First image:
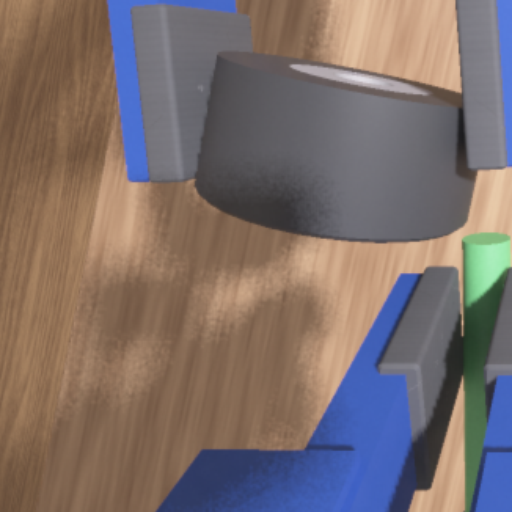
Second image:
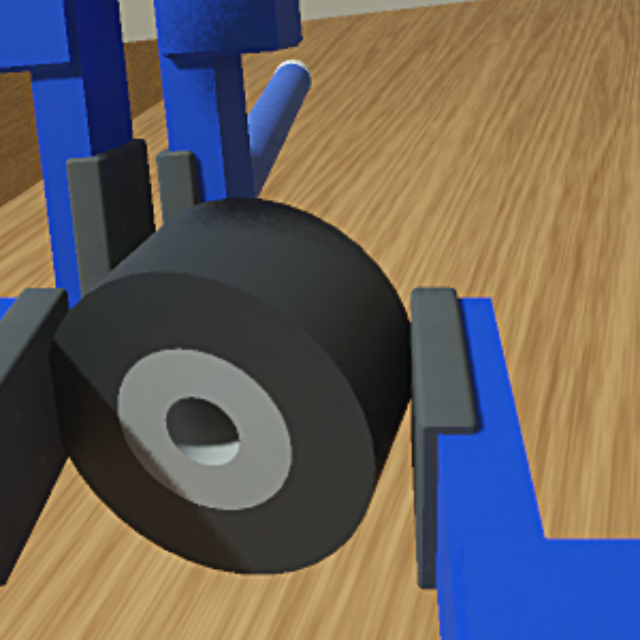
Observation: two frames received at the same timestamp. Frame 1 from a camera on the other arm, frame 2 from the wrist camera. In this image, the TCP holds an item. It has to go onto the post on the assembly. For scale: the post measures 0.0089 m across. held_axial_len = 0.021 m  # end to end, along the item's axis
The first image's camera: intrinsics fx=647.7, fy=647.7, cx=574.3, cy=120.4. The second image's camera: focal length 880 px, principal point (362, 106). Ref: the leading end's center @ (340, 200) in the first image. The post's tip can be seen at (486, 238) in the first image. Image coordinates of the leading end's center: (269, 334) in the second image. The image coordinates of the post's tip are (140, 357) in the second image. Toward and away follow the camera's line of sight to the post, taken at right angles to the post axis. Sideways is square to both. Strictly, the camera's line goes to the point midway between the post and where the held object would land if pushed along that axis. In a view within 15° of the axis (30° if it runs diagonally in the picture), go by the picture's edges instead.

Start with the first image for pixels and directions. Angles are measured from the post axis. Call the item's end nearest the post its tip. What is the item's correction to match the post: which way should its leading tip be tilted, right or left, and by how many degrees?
Right, 11.9 degrees
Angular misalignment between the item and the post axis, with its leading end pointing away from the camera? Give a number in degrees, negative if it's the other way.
3.2
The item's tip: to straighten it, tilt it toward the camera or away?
Toward, by 3.2°.
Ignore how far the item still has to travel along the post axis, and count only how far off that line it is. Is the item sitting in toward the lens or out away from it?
in
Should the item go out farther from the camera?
Yes
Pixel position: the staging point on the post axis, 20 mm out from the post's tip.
(485, 130)
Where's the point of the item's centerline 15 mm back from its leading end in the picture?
(356, 115)
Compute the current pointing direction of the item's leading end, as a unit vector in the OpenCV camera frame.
[-0.22, 0.97, 0.08]
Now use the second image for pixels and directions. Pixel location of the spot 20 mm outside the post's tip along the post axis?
(93, 443)
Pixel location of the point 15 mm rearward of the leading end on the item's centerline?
(224, 399)
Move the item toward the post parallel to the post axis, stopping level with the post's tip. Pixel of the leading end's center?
(279, 302)
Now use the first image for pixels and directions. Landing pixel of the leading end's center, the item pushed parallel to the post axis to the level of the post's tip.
(341, 250)
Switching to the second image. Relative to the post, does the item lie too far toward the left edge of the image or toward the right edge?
It lies too far toward the right edge.
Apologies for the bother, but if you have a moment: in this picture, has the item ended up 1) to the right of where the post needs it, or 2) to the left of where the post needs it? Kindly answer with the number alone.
1
